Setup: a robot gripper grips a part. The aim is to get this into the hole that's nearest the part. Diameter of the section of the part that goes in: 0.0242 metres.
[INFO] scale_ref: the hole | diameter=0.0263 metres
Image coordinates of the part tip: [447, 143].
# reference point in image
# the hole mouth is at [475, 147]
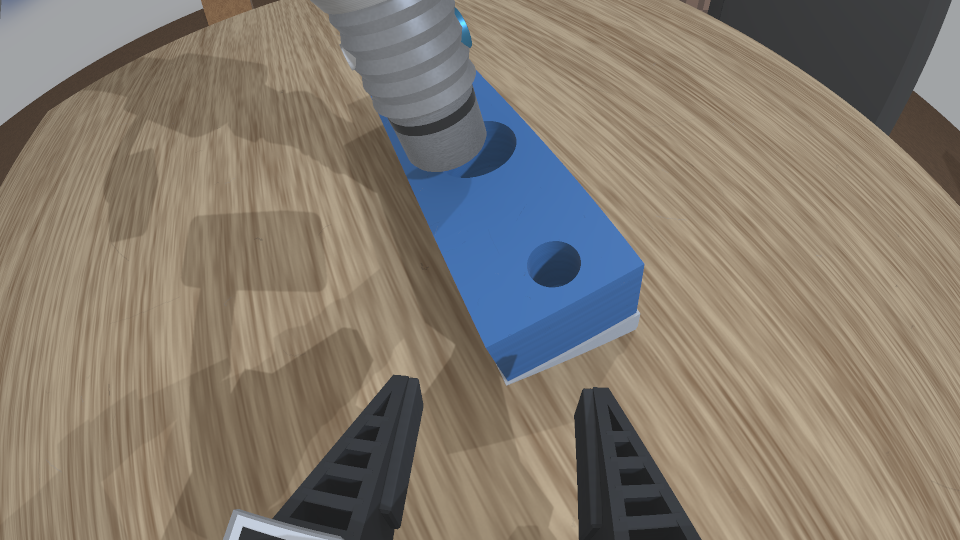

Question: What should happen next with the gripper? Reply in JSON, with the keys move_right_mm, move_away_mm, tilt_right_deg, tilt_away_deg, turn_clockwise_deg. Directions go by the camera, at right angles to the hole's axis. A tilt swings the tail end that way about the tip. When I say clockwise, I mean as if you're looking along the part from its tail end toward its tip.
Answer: {"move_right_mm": 7.6, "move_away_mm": 4.3, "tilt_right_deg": 0, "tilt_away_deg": 1, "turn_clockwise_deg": 0}
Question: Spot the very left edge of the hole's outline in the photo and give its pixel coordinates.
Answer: [436, 162]
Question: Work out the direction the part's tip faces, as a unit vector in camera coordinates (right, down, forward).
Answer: [0.23, 0.50, 0.83]
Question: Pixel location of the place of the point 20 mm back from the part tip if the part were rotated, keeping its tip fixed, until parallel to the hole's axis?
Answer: [424, 89]
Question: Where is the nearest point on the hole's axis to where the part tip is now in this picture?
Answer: [467, 126]
